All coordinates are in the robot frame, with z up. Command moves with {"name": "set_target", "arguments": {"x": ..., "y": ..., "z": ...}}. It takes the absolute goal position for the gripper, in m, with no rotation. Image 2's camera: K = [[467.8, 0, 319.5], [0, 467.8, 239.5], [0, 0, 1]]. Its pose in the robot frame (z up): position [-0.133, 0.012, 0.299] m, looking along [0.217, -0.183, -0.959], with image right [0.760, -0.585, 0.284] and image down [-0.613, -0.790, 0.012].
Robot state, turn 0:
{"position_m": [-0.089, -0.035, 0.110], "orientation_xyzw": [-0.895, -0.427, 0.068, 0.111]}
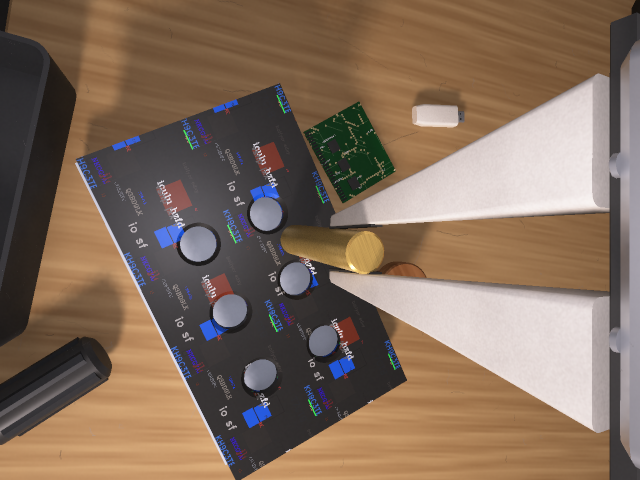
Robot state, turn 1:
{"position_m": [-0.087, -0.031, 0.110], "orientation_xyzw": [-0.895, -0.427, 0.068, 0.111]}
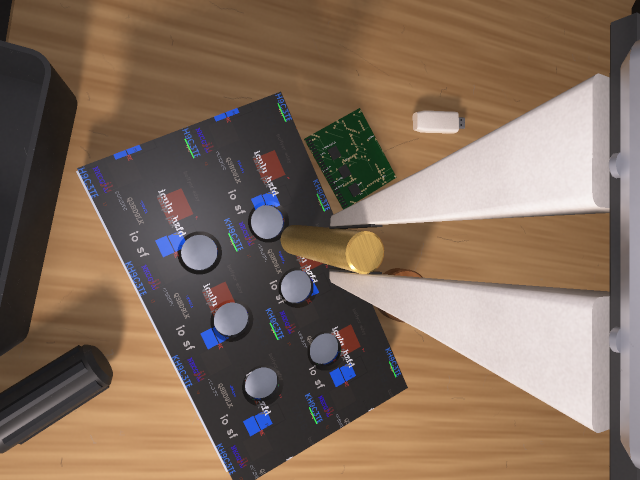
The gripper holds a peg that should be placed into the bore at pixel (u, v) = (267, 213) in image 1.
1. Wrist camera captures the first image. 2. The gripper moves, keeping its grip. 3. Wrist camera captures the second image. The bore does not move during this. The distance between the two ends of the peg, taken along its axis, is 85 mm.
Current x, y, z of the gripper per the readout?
[-0.087, -0.031, 0.110]

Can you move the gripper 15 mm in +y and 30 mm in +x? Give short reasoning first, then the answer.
Now at [-0.087, -0.031, 0.110]
Move by [0.030, 0.015, 0.000]
x: -0.087 + 0.030 = -0.057
y: -0.031 + 0.015 = -0.016
z: 0.110 + 0.000 = 0.110
So: {"name": "set_target", "arguments": {"x": -0.057, "y": -0.016, "z": 0.110}}

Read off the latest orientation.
[-0.895, -0.427, 0.068, 0.111]

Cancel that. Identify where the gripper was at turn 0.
[-0.089, -0.035, 0.110]
